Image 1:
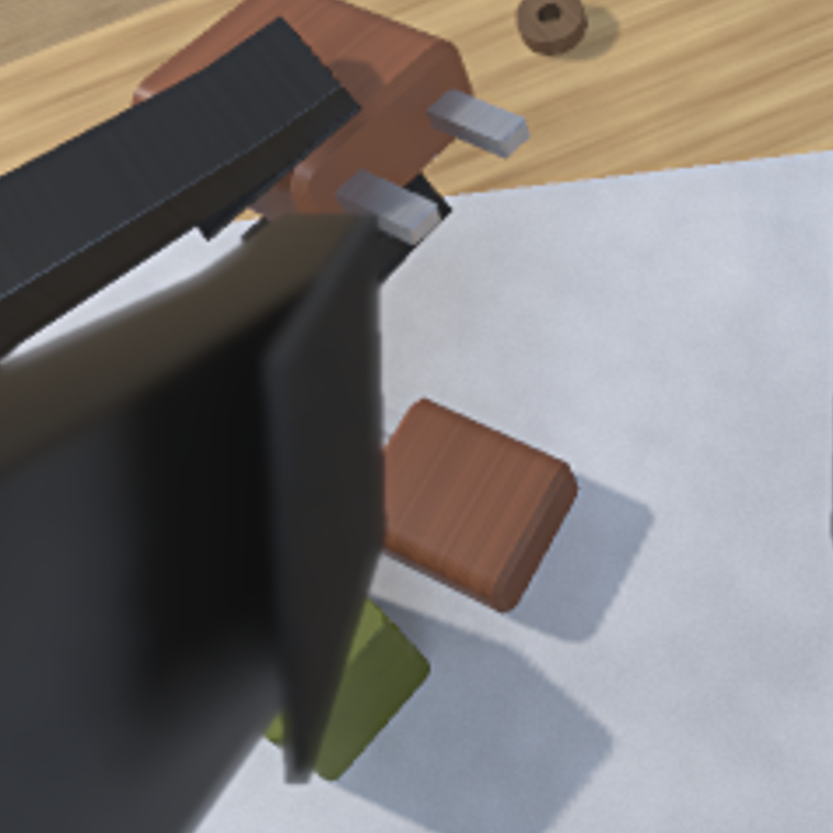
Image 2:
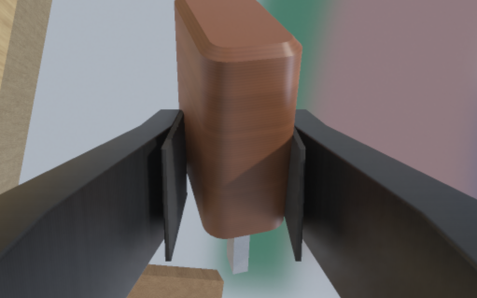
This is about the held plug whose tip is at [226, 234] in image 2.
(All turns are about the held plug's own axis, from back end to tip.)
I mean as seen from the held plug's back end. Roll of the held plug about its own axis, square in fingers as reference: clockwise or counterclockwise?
counterclockwise
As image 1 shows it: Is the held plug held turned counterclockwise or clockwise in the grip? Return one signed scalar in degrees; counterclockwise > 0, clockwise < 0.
-15.6
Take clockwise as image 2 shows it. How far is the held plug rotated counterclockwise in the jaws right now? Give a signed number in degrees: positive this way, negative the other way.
15.6
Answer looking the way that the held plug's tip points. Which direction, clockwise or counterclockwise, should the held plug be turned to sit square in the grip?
clockwise
